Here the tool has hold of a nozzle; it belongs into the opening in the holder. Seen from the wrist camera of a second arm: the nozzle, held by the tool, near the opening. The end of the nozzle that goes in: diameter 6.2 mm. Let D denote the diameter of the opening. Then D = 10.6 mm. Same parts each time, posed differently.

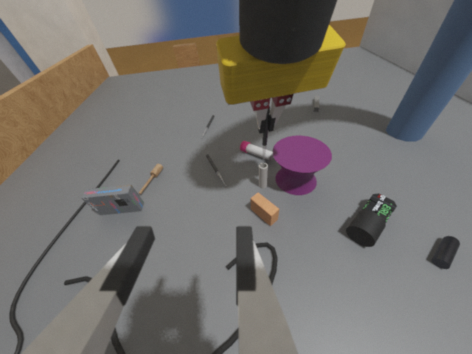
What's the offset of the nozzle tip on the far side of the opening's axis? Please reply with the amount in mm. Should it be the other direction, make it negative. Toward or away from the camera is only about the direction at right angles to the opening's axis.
-1.3

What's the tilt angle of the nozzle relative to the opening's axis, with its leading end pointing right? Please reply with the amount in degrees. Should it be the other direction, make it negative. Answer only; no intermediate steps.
-2

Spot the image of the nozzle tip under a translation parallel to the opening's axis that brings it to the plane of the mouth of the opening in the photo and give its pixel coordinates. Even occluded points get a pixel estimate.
(262, 166)

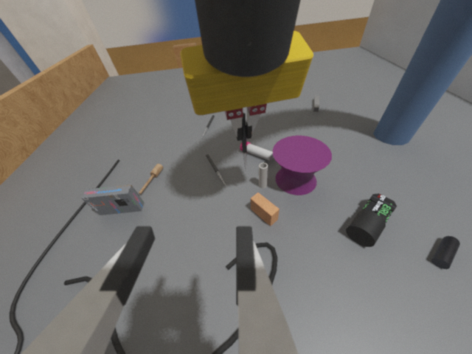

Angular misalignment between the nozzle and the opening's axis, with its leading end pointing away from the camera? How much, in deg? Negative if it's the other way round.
0

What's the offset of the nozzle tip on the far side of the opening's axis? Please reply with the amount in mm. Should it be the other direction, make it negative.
-12.9

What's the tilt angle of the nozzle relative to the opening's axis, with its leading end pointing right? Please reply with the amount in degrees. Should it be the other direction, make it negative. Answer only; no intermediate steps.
-1

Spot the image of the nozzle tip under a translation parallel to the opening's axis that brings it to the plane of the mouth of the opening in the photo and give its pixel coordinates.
(245, 171)
